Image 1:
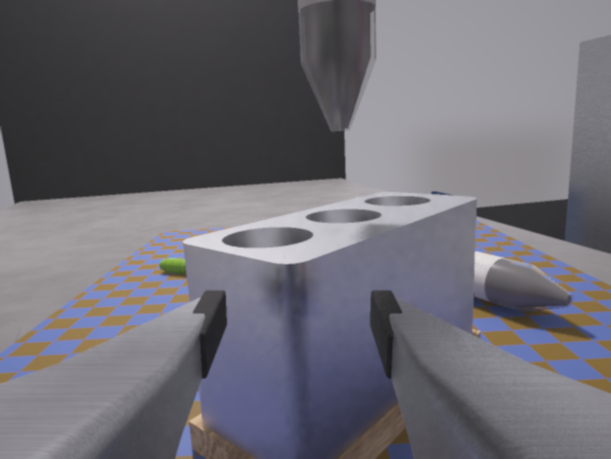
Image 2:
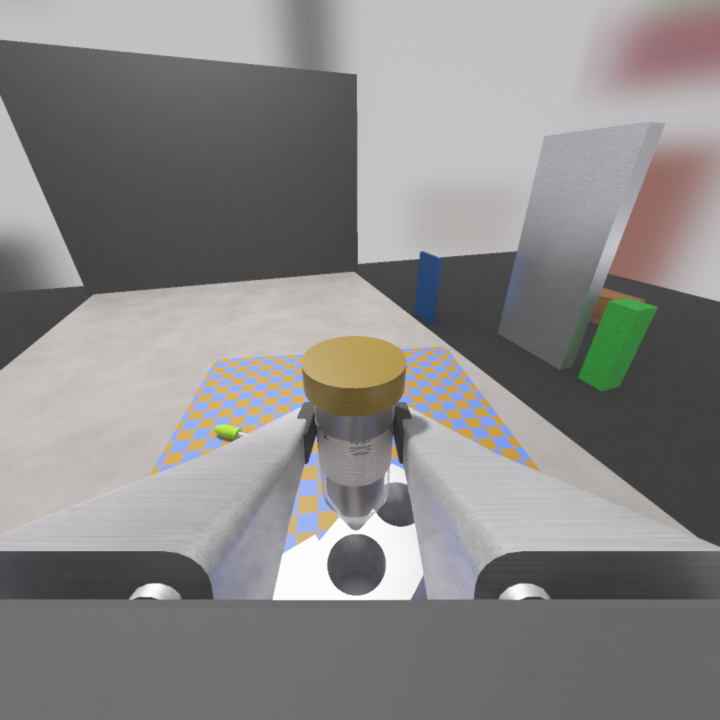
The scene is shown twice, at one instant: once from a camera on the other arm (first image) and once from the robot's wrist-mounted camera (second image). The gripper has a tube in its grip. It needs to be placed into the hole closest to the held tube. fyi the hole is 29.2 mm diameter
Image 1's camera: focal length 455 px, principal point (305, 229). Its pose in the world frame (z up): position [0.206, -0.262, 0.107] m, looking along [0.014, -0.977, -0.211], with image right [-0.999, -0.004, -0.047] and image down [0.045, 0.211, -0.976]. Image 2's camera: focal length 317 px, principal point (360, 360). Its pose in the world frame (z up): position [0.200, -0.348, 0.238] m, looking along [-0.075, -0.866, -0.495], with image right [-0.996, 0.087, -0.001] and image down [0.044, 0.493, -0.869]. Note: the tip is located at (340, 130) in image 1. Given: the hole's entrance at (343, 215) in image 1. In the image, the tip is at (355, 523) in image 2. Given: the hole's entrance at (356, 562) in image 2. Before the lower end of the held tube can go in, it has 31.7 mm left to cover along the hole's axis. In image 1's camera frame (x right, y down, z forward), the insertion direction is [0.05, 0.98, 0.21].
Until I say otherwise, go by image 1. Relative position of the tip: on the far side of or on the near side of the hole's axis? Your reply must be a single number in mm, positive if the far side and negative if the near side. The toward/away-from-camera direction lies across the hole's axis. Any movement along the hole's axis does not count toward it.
-0.6
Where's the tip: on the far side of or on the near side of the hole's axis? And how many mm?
0.6 mm to the near side
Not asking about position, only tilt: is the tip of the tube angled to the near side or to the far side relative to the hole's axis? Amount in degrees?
0°
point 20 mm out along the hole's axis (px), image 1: (341, 163)
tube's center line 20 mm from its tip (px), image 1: (338, 73)
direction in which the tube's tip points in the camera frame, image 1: [0.05, 0.98, 0.21]
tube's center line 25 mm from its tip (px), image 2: (355, 485)
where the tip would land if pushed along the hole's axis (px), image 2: (356, 563)
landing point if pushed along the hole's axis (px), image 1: (343, 215)
